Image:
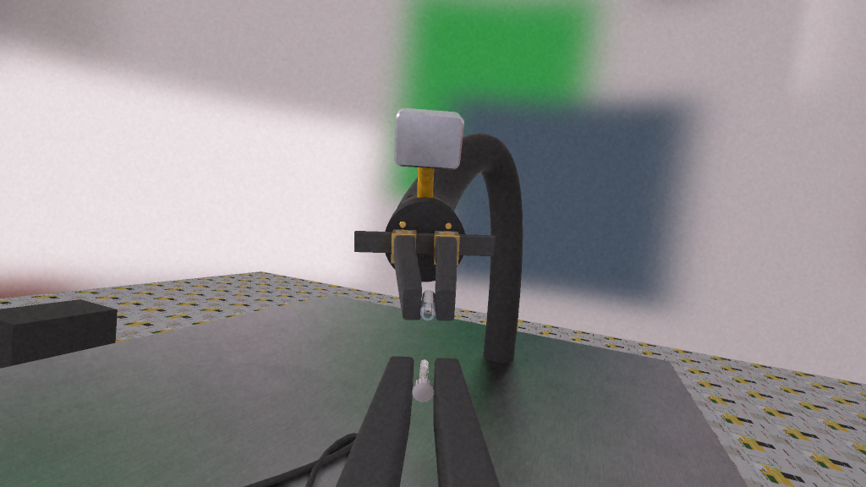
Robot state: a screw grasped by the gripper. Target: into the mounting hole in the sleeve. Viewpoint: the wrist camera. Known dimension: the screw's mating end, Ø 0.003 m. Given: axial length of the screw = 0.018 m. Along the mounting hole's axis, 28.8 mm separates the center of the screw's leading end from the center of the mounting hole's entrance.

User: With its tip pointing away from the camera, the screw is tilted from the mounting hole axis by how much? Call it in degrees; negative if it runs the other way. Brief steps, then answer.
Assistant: If it were straight, the screw would be seen about 29° from end-on
It's seen about 30° from end-on
Its rear end leans 30 - 29 = 1° away from the camera, so its tip points towards the camera
Answer: -1
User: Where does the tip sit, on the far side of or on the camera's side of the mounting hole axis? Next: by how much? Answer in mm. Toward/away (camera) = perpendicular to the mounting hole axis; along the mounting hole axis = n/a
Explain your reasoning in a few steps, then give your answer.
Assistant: Tip at x=424, y=363, mounting hole at x=427, y=314
Gap along the axis ≈ 28.8 mm
Pushed straight in, it lands at x=426, y=329
Its miss has a component of 15.0 px away from the camera
Scale that way ≈ 2.17 px/mm
Offset = 15.0 / 2.17 = 6.9 mm
Answer: Far side, 6.9 mm
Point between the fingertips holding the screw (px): x=423, y=376
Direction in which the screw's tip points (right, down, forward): [0.01, -0.23, 0.97]
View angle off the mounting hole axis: 23°
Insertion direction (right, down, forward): [0.01, -0.22, 0.98]
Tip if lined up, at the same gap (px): x=425, y=345
